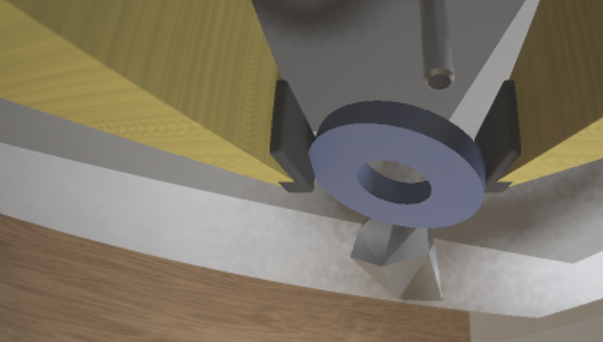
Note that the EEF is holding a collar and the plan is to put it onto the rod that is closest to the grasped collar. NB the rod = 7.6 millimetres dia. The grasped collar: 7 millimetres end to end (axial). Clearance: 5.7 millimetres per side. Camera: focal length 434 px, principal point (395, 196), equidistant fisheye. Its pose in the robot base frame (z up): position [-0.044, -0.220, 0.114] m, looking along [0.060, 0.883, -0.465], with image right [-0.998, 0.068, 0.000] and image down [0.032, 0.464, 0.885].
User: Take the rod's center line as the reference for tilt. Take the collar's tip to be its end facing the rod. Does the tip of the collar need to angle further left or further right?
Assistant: Further left
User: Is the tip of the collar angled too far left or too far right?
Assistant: Too far right
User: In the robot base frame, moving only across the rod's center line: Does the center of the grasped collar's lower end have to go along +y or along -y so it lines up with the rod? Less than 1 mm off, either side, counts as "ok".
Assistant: -y
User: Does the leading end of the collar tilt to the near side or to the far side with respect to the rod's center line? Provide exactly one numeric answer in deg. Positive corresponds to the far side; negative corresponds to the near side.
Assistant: 4
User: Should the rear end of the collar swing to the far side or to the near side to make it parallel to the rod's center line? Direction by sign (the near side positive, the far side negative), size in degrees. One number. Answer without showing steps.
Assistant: -4
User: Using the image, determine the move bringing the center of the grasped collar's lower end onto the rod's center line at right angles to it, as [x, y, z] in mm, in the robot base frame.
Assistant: [-10.4, -15.5, 0.0]
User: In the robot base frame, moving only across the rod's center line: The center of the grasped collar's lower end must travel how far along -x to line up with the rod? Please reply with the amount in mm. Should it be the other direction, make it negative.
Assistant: 10.4
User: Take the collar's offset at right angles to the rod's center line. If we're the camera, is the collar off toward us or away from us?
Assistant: away from us
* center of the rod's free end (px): (439, 81)
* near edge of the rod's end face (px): (439, 74)
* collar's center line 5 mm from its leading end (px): (395, 177)
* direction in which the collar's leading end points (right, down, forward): [0.24, -0.84, 0.49]
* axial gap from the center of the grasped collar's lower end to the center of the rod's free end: 12.4 mm
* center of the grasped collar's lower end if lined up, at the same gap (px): (442, 122)
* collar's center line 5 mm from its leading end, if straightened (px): (400, 178)
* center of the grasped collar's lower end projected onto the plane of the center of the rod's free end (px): (399, 122)
